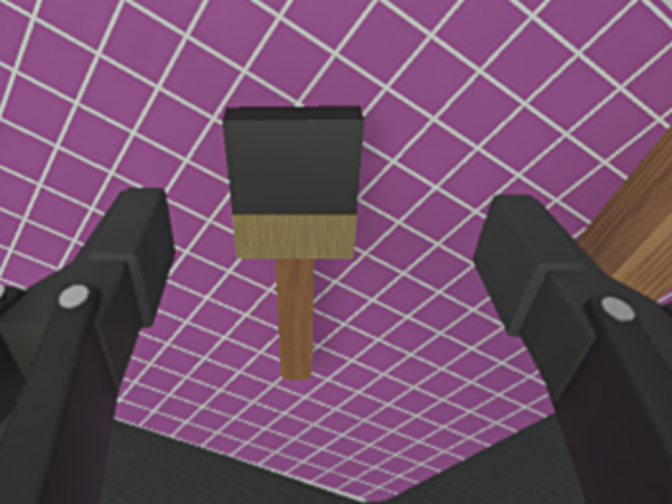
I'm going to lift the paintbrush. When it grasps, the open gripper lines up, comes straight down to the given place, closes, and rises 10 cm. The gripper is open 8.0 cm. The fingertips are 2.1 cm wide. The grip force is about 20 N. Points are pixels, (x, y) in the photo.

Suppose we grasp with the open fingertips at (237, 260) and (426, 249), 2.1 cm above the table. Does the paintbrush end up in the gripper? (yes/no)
no
